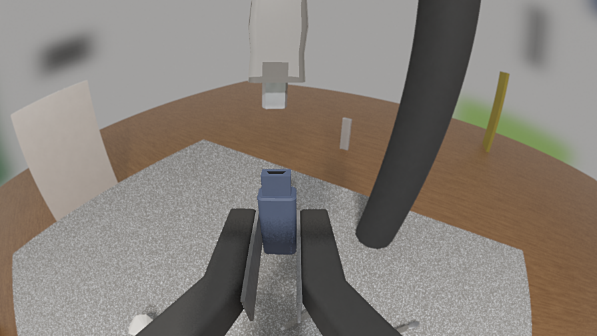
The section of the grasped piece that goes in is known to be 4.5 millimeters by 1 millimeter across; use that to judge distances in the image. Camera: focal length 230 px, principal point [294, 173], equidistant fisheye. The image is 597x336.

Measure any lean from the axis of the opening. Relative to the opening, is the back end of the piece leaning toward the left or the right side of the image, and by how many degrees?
Toward the right side, 2 degrees
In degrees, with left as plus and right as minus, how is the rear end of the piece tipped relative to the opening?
-2°
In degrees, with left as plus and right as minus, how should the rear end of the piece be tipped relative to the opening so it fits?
+2°
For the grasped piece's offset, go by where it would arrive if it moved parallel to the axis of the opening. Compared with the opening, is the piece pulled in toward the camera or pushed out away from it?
Pulled in
